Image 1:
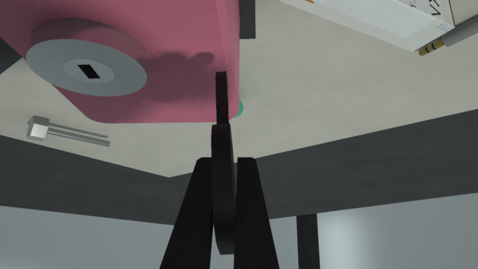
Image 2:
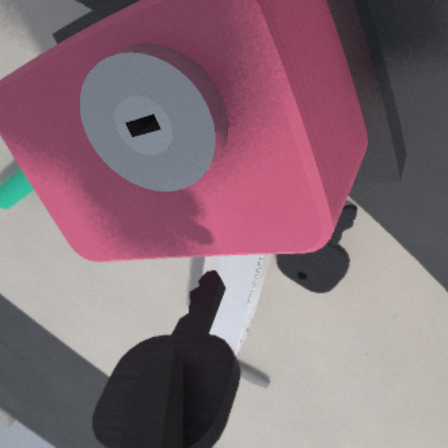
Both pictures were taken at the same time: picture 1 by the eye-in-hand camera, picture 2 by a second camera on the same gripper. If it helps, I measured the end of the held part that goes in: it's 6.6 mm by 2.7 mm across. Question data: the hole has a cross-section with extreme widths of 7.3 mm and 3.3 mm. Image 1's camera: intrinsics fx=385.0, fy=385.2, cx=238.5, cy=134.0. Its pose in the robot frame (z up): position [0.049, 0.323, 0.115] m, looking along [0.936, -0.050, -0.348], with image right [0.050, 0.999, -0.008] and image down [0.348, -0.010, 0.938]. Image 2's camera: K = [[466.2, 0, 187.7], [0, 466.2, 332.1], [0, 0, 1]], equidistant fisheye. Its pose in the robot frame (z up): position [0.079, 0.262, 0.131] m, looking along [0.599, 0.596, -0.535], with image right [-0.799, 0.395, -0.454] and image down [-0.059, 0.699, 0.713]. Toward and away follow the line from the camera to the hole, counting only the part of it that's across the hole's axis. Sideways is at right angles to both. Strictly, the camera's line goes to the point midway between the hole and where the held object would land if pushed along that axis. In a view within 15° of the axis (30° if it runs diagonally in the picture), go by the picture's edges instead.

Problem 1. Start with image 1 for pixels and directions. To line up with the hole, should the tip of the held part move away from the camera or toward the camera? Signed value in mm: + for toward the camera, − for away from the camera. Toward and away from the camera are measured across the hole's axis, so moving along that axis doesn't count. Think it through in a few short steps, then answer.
Image 1: leading end at [221, 73], hole at [89, 71]
Image 2: leading end at [213, 274], hole at [142, 125]
Let g be the gap along the axis, d the offset away from image 1's camera, and s the offset to the right in image 1
s ≈ 32.8 mm
In image 1 it looks -5.9 mm out along the axis: 0.89 g + 0.45 d - 0.08 s = -5.9
In image 2 it looks 33.6 mm across the axis (down is positive): -0.57 d + 0.82 s = 33.6
Solving: g = 2.3 mm, d = -11.8 mm
Answer: -11.8
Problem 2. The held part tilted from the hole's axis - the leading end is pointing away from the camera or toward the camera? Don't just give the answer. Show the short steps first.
If it were straight, the held part would be seen about 61° from end-on
It's seen about 52° from end-on
Its rear end leans 61 - 52 = 9° toward the camera, so its leading end points away from the camera
Answer: Away
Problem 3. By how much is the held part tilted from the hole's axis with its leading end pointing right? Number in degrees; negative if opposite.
-1
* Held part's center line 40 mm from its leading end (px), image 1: [227, 233]
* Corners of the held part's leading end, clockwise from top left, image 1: [215, 71], [226, 71], [226, 76], [216, 76]
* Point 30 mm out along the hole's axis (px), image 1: [70, 184]
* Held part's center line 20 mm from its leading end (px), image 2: [184, 347]
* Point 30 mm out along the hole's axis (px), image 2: [37, 217]
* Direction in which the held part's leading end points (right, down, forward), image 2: [0.31, -0.76, 0.57]
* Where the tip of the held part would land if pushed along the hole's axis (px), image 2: [217, 268]
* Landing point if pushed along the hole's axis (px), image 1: [221, 66]
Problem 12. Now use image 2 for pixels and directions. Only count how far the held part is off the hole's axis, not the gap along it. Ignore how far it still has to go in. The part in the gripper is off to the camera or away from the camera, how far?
Away from the camera, 17.3 mm.
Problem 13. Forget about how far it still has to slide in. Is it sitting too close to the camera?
No
